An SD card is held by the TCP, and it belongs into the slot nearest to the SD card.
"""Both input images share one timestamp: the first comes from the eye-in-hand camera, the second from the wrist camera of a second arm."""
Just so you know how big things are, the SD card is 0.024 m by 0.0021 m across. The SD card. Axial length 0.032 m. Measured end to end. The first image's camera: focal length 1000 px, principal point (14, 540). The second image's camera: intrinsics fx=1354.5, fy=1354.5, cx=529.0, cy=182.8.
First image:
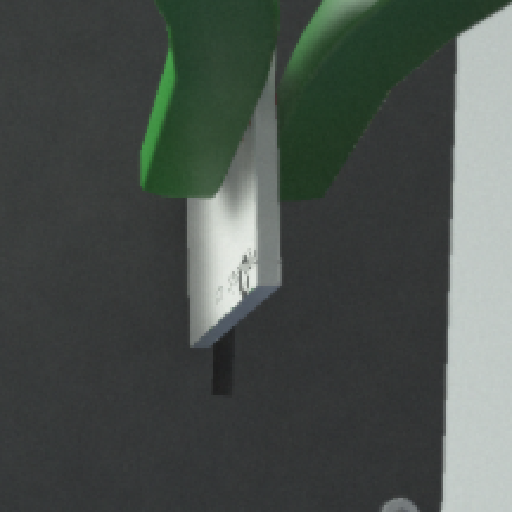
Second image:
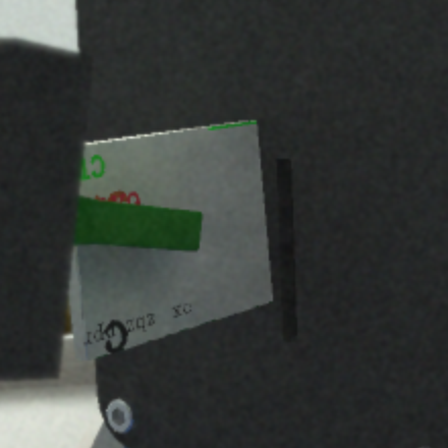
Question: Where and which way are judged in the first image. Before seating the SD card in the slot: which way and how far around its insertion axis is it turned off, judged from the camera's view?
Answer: counterclockwise 3°
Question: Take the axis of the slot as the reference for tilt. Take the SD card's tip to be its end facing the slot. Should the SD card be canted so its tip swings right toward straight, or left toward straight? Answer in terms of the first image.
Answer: Left
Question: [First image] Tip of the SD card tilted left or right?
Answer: Right
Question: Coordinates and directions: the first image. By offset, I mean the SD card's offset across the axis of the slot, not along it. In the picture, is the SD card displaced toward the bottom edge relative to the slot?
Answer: No
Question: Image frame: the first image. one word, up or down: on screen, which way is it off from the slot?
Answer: up
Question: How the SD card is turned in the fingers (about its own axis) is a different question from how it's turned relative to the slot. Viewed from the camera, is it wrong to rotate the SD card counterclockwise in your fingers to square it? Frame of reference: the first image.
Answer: Yes
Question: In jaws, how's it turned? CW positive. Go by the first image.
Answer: -3°
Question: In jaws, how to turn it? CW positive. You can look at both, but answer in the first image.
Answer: +3°
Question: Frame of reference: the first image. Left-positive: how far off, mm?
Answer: 3.6 mm
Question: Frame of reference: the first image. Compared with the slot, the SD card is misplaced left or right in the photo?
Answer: Left
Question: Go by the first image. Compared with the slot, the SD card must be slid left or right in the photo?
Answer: Right
